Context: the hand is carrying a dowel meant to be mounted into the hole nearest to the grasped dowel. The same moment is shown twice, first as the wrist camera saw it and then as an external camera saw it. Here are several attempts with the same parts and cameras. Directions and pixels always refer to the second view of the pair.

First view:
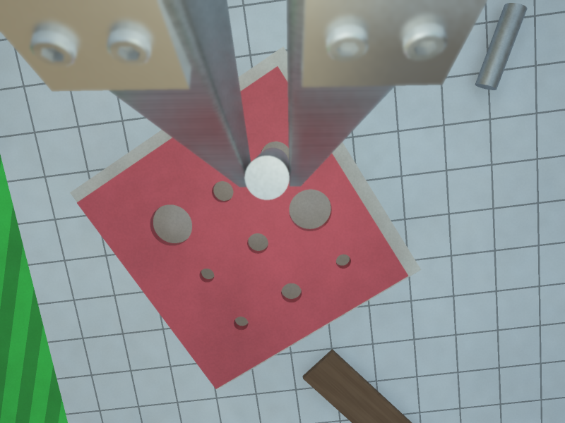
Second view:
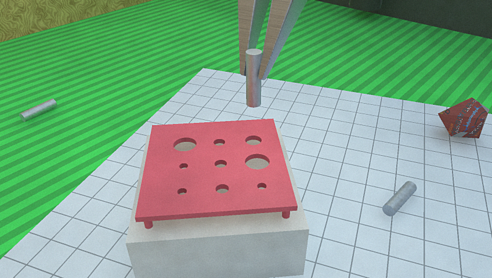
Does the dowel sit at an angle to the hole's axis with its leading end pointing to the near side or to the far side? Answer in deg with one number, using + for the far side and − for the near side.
0
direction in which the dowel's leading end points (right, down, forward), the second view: [0.01, 0.81, 0.58]

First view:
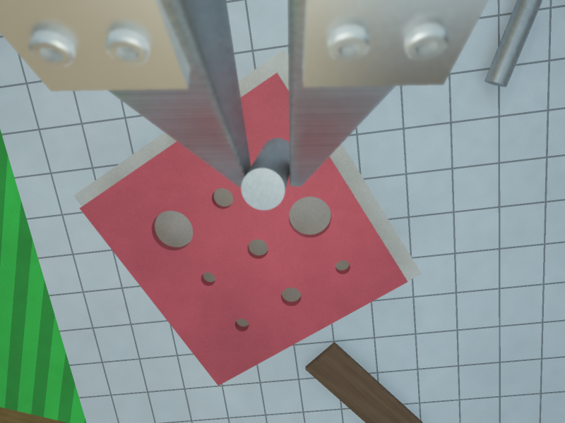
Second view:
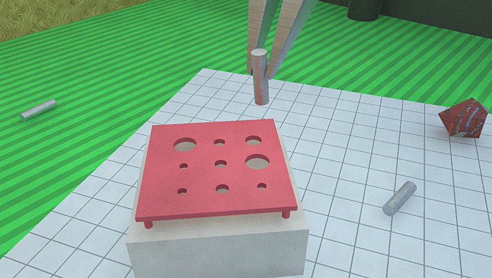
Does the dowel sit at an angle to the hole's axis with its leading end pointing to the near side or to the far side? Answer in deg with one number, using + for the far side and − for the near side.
3
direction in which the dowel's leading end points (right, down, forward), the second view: [0.08, 0.78, 0.62]

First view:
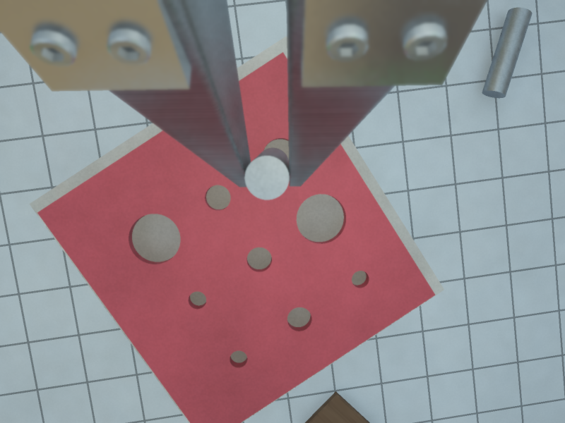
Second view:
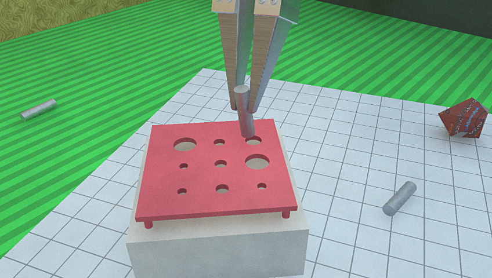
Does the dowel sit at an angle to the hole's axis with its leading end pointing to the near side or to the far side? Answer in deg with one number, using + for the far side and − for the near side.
4
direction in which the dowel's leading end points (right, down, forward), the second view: [0.12, 0.77, 0.62]
